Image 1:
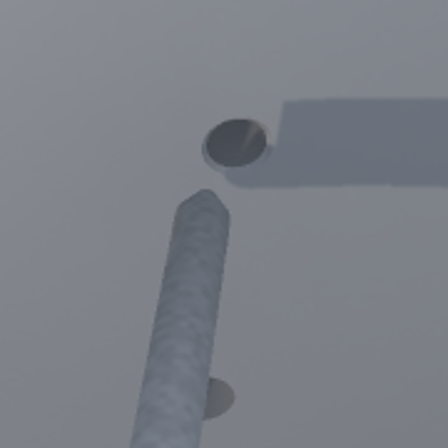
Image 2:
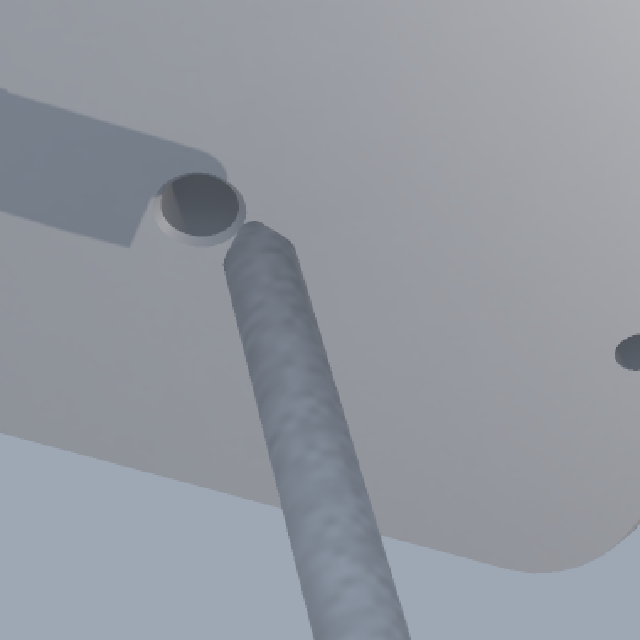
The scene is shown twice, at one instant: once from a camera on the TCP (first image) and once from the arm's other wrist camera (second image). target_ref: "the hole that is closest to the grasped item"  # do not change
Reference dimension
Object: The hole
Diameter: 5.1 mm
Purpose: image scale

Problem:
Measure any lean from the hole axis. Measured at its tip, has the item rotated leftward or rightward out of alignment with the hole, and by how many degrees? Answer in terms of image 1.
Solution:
Rightward, 12°
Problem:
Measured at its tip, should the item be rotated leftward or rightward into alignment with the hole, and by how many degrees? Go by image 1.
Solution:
Leftward, 12°
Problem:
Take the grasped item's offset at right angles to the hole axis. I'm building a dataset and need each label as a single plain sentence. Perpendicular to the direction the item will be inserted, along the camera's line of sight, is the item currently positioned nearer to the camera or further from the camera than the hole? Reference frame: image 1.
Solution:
It is positioned further from the camera.
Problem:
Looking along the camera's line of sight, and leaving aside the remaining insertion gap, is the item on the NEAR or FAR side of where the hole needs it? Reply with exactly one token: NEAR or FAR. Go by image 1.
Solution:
FAR
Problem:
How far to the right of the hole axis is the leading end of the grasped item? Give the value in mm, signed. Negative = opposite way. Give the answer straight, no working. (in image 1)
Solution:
-3
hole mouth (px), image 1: [237, 147]
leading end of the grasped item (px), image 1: [206, 196]
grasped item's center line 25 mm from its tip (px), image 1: [167, 431]
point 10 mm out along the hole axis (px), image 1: [253, 223]
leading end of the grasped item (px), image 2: [252, 231]
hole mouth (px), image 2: [199, 210]
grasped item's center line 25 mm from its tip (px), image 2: [339, 556]
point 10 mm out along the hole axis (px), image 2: [190, 313]
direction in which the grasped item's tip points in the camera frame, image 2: [-0.20, -0.70, 0.68]
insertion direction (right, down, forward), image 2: [0.00, -0.67, 0.74]
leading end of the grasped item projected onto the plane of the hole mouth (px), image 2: [253, 195]
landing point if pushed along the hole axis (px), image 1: [201, 170]
